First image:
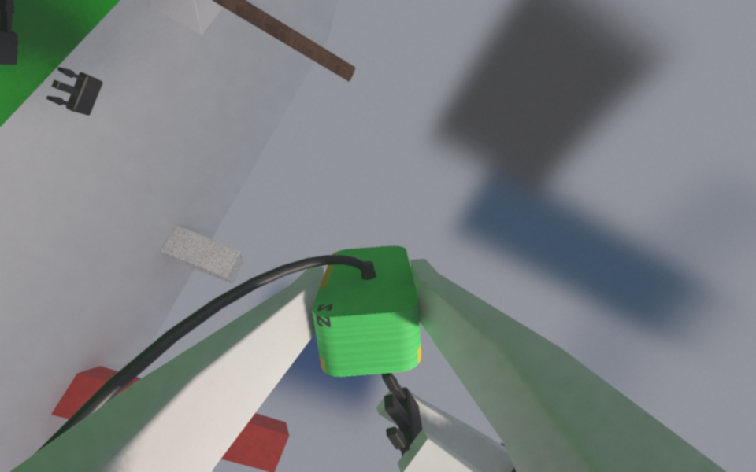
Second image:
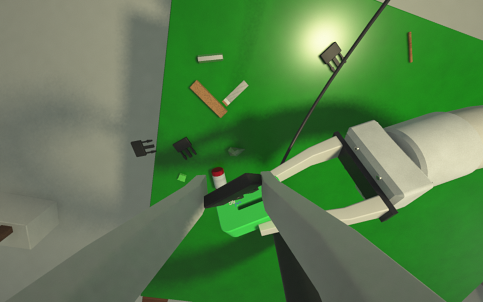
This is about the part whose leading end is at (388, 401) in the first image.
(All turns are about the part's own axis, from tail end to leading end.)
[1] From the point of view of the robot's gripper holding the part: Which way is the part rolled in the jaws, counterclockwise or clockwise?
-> counterclockwise

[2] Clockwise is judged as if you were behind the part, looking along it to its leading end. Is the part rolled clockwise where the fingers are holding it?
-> no

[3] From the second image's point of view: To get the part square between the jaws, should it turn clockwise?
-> yes
